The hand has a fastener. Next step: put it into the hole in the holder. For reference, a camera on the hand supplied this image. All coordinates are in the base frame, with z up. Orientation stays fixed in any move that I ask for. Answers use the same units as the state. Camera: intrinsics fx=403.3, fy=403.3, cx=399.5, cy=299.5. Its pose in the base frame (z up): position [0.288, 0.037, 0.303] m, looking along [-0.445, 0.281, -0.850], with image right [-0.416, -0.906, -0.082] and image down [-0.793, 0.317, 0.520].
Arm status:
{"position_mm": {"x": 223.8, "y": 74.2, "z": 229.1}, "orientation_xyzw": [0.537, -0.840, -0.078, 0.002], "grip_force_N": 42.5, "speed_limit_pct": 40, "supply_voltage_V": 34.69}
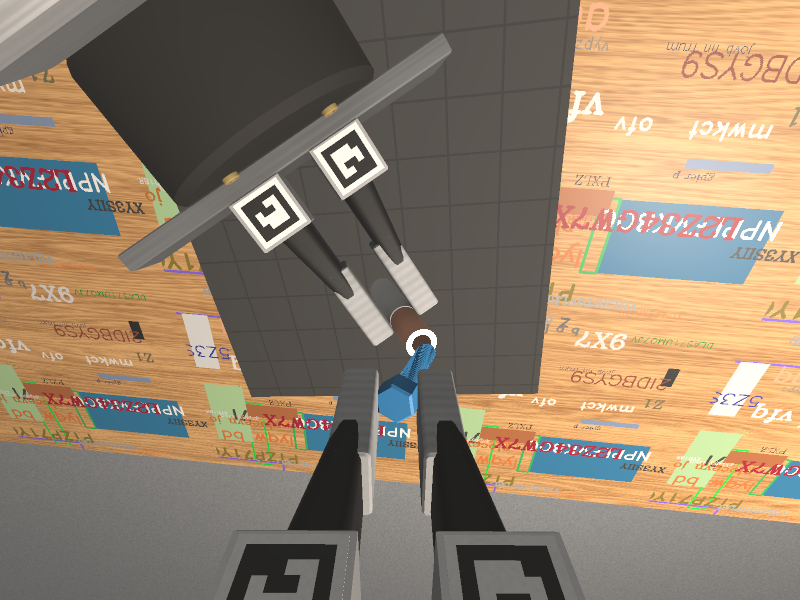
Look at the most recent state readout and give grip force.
42.5 N
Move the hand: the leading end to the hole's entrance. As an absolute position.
{"x": 223.9, "y": 76.1, "z": 224.5}
